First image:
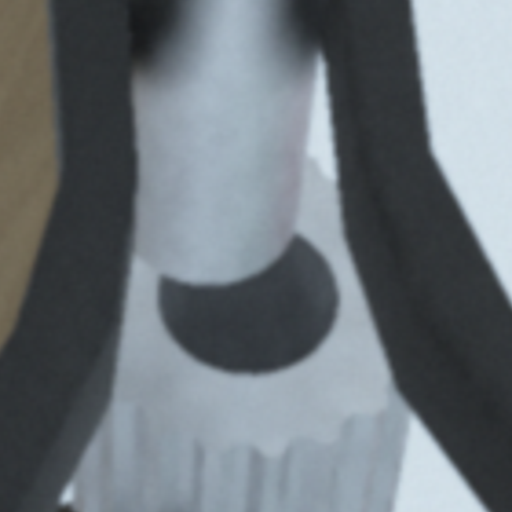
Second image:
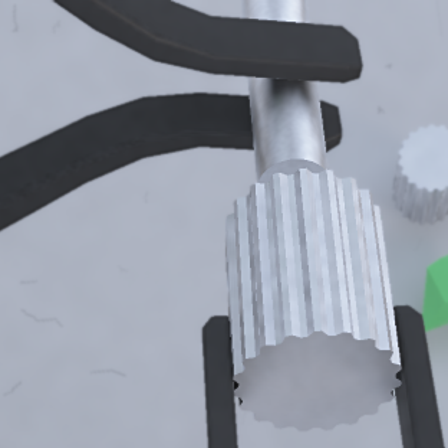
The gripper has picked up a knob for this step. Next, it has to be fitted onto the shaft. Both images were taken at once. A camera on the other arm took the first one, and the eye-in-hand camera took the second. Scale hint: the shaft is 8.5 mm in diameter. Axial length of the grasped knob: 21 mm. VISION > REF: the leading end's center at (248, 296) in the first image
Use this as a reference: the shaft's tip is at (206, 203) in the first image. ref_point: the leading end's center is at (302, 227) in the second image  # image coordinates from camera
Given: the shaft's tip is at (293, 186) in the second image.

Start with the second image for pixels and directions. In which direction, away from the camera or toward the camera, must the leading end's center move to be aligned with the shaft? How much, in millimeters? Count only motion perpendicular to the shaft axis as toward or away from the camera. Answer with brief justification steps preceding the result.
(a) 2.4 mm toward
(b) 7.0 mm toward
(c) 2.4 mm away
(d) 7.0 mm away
The second image: leading end at (302, 227), shaft at (293, 186)
The first image: leading end at (248, 296), shaft at (206, 203)
Let g be the gap along the axis, d the offset away from the second image's camera, and s the offset to the right in the second image
s ≈ 0.5 mm
In the second image it looks 4.5 mm out along the axis: 0.72 g + 0.69 d = 4.5
In the first image it looks 2.4 mm across the axis (right is positive): -0.99 d + 0.12 s = 2.4
Solving: g = 8.5 mm, d = -2.4 mm
Answer: c

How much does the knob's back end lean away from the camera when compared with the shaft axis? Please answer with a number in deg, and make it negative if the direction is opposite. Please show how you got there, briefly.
Leading end at (302, 227)
20 mm back along its center line: (315, 373)
If it were straight, that would be at (318, 374)
The difference has a component of 2.1 px toward the camera
At about 5.58 px/mm, that's 2.1 / 5.58 = 0.4 mm
Its back end leans asin(0.4 / 20) = 1° that way, so its leading end points away from the camera
Answer: -1

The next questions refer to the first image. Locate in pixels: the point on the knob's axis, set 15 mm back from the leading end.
(236, 442)

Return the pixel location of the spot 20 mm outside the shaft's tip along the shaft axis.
(188, 406)

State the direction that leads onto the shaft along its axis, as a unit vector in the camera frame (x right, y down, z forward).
[-0.02, -0.50, -0.87]

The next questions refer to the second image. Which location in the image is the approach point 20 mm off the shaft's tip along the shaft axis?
(308, 323)

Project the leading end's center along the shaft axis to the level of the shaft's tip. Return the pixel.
(296, 171)

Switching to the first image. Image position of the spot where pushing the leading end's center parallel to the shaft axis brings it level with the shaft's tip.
(258, 204)
